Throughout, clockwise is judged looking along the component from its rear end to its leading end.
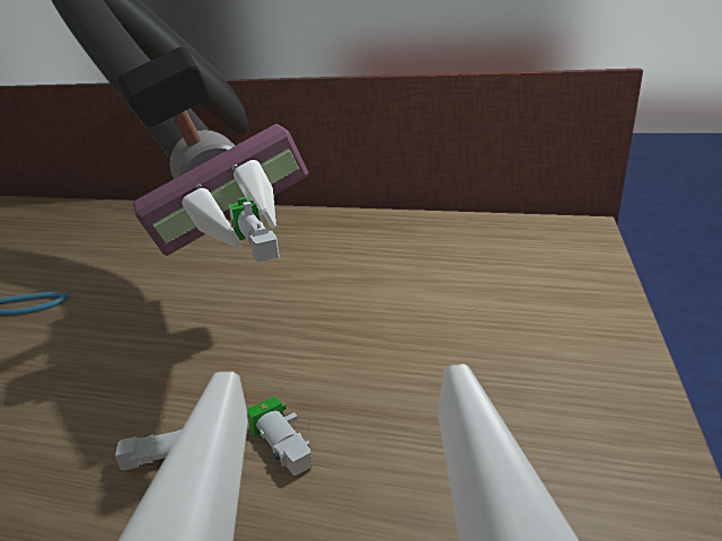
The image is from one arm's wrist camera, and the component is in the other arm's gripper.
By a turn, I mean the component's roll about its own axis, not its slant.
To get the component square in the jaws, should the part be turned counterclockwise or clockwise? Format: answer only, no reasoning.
Clockwise

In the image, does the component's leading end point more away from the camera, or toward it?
Toward
